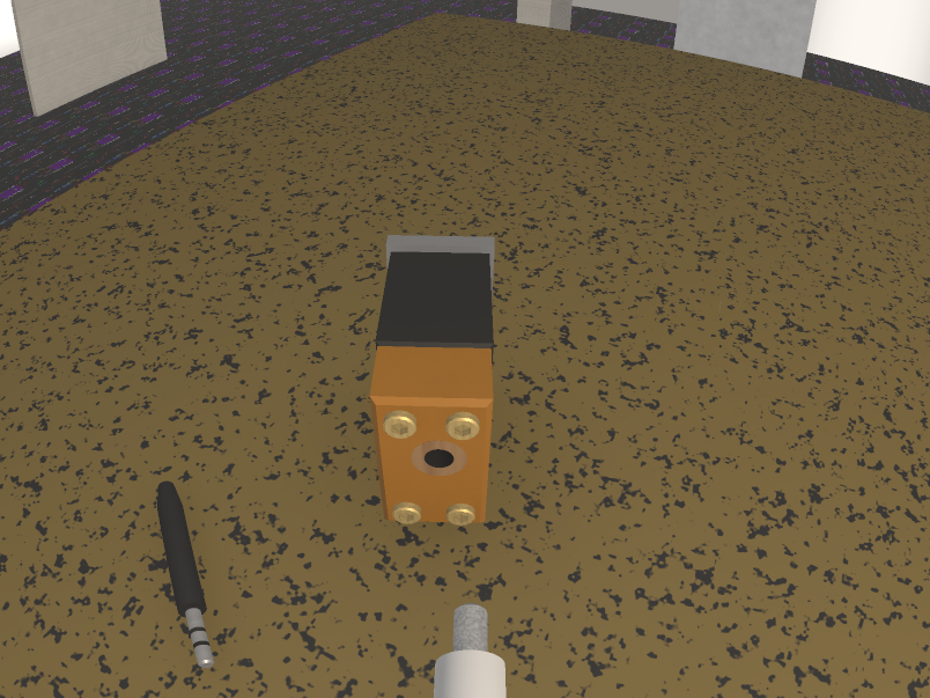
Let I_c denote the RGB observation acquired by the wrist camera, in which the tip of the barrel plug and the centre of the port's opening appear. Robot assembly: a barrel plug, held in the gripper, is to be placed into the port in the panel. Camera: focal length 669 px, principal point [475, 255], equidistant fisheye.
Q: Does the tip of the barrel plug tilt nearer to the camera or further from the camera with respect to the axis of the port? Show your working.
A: Tip at [470, 609]
10 mm back along its center line: [470, 660]
If it were straight, that would be at [470, 663]
The difference has a component of 2.3 px nearer to the camera
At about 2.26 px/mm, that's 2.3 / 2.26 = 1.0 mm
Its back end leans asin(1.0 / 10) = 6° that way, so its tip points further from the camera
Final answer: Further

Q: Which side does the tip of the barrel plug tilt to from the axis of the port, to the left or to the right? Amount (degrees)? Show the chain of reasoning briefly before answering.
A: Tip at [470, 609]
10 mm back along its center line: [470, 660]
If it were straight, that would be at [470, 663]
The difference has a component of 0.9 px to the left
At about 6.41 px/mm, that's 0.9 / 6.41 = 0.1 mm
Its back end leans asin(0.1 / 10) = 1° that way, so its tip points to the right
Final answer: Right, 1°
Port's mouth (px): [439, 458]
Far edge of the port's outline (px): [439, 467]
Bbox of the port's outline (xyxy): [424, 449, 453, 467]
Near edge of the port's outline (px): [438, 449]
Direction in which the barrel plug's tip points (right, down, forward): [0.00, -0.46, 0.89]
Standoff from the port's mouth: 33.7 mm
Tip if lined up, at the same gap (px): [433, 610]
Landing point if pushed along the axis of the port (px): [470, 457]
